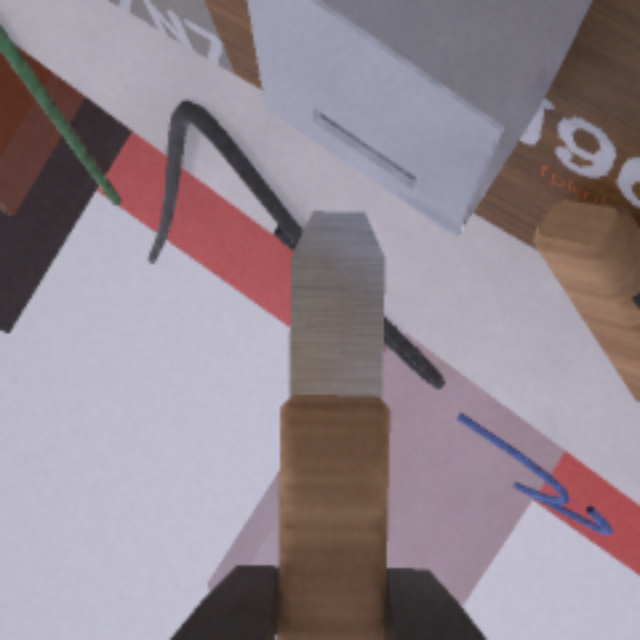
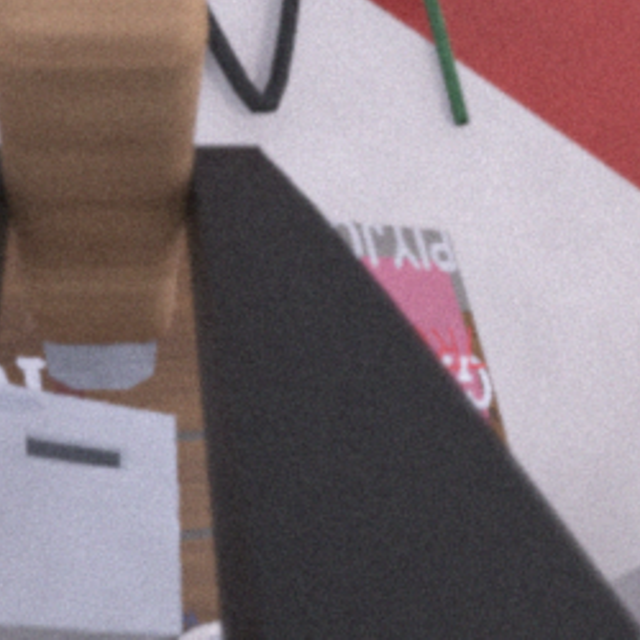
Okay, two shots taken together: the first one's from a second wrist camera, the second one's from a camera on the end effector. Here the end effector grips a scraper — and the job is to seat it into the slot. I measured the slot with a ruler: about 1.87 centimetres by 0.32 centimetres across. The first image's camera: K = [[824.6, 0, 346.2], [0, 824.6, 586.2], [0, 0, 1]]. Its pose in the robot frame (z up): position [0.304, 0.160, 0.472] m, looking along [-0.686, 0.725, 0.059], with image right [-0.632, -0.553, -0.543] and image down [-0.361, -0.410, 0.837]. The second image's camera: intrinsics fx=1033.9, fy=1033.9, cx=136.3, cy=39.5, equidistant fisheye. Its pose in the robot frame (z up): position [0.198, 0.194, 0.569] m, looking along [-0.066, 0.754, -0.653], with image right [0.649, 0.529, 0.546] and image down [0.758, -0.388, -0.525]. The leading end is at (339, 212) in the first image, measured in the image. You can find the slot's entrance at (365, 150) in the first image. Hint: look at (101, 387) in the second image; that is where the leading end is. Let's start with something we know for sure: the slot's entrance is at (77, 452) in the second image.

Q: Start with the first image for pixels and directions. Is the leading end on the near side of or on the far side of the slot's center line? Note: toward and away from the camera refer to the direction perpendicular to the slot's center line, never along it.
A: Far side
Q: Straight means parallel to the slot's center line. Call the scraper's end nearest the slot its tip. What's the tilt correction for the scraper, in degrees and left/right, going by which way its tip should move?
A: 31° right
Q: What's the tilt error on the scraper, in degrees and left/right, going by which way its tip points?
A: 31° left
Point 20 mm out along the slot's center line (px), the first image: (300, 254)
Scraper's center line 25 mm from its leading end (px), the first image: (336, 355)
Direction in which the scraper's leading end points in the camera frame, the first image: [0.02, -1.00, -0.09]
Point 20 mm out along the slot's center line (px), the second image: (141, 424)
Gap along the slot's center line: 8 mm
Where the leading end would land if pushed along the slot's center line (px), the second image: (78, 399)
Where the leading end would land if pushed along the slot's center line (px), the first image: (362, 174)
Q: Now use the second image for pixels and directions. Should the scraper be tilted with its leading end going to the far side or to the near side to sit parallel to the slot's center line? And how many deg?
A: Near side, 28°
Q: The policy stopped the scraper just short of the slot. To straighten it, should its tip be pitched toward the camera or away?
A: Its tip should be pitched toward the camera.
